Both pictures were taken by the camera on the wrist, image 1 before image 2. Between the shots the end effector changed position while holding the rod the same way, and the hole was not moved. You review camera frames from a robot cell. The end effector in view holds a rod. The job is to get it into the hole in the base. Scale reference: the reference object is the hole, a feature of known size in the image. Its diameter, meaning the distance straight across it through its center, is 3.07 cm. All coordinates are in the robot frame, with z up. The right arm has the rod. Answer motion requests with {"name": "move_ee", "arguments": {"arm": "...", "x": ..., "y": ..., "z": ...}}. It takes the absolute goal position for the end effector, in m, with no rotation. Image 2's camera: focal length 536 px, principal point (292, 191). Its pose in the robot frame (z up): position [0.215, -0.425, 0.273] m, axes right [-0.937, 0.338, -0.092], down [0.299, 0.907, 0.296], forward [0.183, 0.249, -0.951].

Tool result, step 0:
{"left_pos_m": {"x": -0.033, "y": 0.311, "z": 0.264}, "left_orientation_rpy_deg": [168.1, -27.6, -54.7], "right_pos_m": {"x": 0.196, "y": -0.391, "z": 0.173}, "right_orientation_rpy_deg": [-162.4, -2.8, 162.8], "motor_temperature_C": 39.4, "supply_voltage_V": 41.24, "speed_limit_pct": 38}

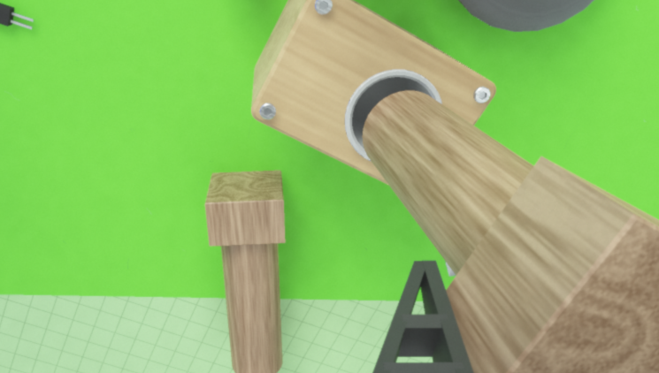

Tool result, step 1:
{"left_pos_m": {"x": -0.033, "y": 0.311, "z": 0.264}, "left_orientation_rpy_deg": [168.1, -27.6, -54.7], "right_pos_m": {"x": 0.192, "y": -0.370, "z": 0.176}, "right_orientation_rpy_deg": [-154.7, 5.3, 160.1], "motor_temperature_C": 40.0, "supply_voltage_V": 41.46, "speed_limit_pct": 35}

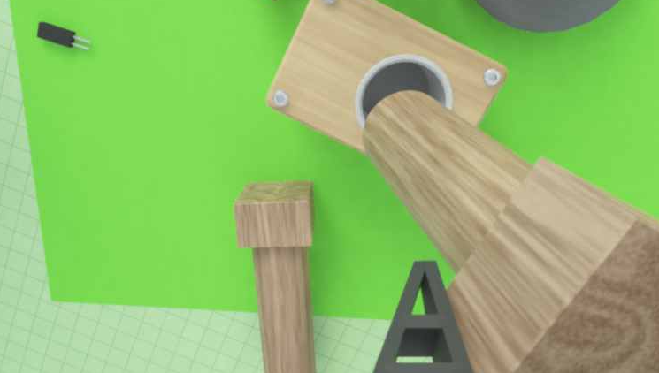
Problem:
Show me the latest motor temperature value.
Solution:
40.0 C
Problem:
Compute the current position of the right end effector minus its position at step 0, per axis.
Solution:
{"x": -0.004, "y": 0.021, "z": 0.003}
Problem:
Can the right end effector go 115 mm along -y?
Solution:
{"name": "move_ee", "arguments": {"arm": "right", "x": 0.192, "y": -0.485, "z": 0.176}}
